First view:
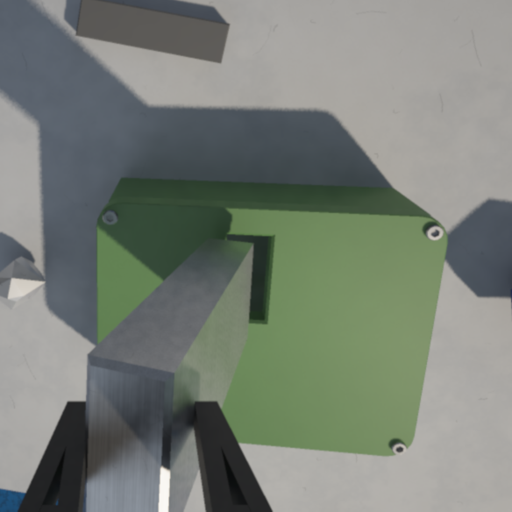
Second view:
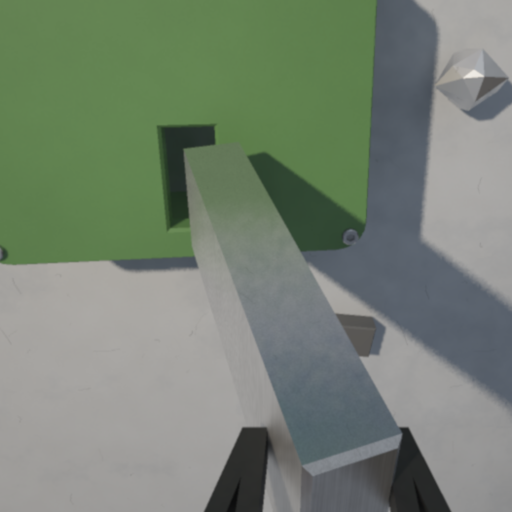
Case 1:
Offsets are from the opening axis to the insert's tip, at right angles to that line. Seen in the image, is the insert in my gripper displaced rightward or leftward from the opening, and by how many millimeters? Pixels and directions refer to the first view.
Leftward, 6.7 mm
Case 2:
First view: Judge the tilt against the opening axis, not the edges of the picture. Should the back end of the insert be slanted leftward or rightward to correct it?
It should be slanted rightward.
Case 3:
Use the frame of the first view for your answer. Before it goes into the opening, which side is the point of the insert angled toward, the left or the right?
It's angled toward the right.
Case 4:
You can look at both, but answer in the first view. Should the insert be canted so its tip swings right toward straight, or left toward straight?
Left
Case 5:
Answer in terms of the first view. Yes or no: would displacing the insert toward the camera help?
No
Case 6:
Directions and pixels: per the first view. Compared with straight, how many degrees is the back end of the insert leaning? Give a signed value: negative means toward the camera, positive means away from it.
-11°
